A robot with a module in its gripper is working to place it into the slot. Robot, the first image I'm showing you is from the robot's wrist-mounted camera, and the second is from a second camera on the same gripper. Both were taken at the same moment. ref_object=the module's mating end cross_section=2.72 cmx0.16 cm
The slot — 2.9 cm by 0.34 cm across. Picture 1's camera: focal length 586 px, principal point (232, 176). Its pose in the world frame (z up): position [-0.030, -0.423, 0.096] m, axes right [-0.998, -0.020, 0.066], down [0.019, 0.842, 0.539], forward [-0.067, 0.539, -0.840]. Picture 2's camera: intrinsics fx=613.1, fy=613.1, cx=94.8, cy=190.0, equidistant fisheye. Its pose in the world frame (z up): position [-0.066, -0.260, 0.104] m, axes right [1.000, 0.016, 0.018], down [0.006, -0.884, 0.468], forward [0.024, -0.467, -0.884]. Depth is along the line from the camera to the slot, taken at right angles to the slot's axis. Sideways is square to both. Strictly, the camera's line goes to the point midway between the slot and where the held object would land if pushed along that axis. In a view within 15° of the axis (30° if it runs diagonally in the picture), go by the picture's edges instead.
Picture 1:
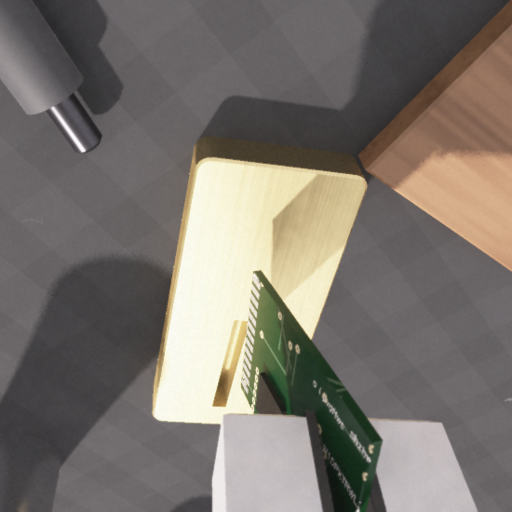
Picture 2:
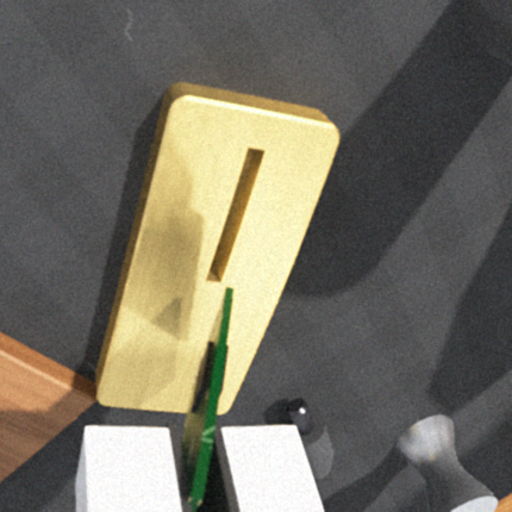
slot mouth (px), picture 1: (229, 366)
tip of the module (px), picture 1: (249, 330)
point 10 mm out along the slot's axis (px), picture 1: (232, 404)
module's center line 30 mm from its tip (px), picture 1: (321, 452)
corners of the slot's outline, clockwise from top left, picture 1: (234, 320), (249, 321), (225, 407), (211, 406)
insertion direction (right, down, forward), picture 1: [-0.07, -0.54, 0.84]
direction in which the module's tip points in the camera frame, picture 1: [-0.33, -0.39, 0.86]
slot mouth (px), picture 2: (234, 219)
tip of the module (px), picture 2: (213, 335)
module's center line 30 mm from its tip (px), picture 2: (188, 471)
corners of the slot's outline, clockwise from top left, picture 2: (248, 146), (265, 150), (221, 283), (205, 281)
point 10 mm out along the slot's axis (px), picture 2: (246, 249)
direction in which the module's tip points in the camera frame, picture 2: [0.25, -0.57, 0.78]
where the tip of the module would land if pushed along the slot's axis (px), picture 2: (205, 307)
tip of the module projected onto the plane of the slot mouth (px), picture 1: (246, 298)
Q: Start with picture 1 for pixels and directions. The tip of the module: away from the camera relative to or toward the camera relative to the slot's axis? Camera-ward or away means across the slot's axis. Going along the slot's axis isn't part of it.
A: toward
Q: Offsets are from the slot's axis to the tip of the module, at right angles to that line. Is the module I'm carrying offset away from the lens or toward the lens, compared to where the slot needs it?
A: It's offset toward the lens.
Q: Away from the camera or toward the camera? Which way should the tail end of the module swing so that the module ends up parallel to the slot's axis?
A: away
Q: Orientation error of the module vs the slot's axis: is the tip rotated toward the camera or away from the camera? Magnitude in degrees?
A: away, 7.2 deg
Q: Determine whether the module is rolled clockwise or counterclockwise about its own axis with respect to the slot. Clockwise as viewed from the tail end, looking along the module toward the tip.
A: counterclockwise
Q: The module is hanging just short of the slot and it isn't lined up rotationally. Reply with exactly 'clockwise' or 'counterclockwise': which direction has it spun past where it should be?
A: counterclockwise
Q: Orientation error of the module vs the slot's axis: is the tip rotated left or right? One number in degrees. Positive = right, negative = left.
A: -16.2
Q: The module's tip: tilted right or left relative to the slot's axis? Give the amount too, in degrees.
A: left, 16.2 deg
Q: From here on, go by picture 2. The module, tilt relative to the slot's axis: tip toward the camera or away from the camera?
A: toward
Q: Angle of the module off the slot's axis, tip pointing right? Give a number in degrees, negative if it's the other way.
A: 17.6
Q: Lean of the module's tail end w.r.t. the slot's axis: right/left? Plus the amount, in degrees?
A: left, 17.6 deg
